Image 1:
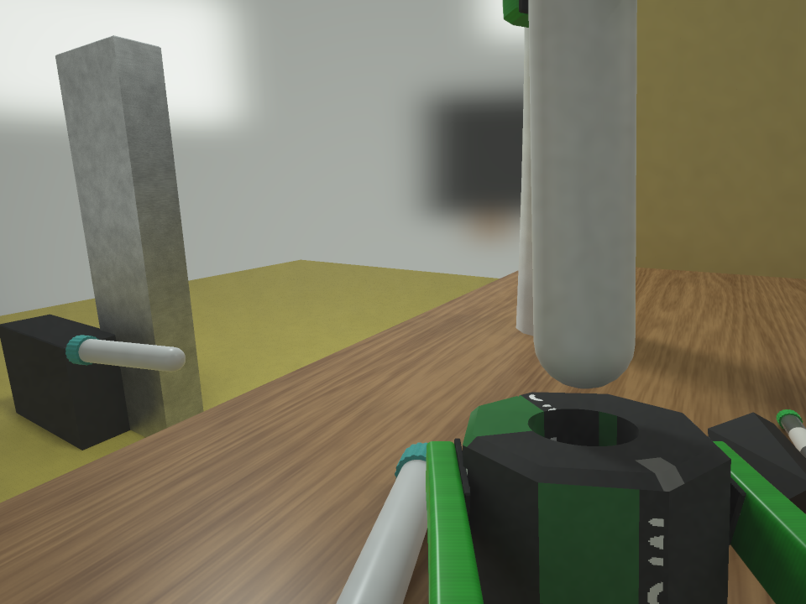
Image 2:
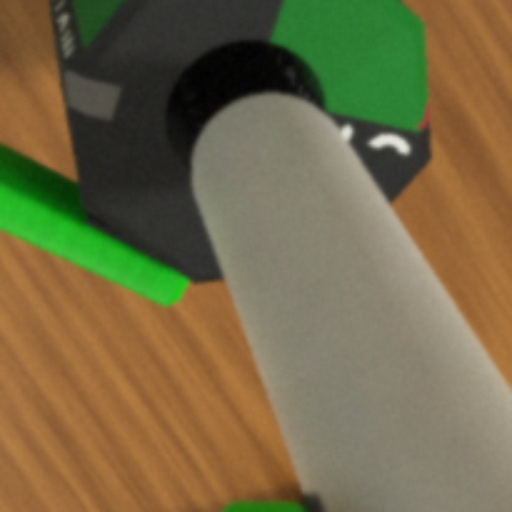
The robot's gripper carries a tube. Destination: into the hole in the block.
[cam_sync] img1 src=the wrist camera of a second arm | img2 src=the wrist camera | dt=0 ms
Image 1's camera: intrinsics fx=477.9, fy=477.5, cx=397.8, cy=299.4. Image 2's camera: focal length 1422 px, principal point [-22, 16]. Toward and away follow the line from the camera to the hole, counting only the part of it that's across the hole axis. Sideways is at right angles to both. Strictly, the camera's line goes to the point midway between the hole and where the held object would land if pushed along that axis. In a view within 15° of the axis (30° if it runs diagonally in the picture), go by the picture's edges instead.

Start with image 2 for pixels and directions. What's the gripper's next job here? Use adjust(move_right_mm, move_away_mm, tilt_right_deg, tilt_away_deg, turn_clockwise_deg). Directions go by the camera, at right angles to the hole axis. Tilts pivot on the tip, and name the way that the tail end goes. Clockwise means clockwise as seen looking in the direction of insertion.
adjust(0.3, -0.1, 0, 0, 0)
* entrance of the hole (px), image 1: [581, 425]
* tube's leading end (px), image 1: [582, 386]
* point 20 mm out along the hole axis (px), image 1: [580, 338]
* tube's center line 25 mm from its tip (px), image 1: [582, 274]
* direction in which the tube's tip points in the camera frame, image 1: [0.04, 0.99, 0.09]
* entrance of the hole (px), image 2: [245, 116]
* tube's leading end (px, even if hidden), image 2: [256, 142]
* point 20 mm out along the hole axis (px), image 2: [274, 173]
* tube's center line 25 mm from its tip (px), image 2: [296, 223]
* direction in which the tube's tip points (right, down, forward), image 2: [-0.01, -0.31, 0.95]
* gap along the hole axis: 9 mm
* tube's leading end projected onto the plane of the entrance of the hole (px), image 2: [243, 117]
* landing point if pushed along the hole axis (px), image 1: [583, 425]
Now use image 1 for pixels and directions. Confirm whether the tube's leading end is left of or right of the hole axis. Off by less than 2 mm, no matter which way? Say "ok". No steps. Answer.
ok
